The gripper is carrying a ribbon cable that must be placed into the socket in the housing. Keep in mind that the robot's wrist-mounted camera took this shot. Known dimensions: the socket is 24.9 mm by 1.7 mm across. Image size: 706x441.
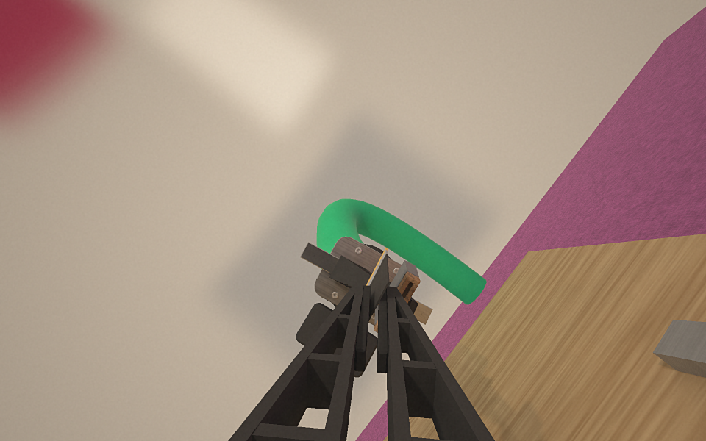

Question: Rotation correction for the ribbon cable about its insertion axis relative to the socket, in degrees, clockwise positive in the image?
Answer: +2.4
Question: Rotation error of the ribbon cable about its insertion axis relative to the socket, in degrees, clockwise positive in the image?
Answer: -2.4
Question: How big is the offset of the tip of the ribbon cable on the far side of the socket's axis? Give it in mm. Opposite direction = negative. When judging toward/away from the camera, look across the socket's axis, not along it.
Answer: -15.5
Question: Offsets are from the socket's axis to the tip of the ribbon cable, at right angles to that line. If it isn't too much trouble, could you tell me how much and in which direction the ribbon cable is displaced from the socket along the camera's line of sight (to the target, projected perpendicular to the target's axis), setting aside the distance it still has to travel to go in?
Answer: 15.5 mm toward the camera
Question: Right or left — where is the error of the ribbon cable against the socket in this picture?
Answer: Left
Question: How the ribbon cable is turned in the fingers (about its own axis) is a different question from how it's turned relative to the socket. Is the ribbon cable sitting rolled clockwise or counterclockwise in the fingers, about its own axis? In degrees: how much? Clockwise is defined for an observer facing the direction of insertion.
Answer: clockwise, 23.5 deg
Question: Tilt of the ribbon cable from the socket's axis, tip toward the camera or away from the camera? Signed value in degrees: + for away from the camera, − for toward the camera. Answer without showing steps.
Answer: 0.0
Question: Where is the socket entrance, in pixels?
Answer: (397,307)
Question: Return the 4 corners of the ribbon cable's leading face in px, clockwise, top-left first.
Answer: (385,247), (387,248), (362,297), (360,296)
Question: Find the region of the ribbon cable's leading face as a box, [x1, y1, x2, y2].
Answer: [360, 247, 387, 297]
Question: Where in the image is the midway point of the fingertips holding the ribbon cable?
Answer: (374,293)
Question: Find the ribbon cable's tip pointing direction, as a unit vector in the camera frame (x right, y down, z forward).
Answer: [0.08, -0.17, 0.98]
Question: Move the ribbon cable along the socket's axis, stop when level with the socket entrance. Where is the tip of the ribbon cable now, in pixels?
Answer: (373,272)
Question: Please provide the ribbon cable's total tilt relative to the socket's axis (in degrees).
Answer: 0.0 deg
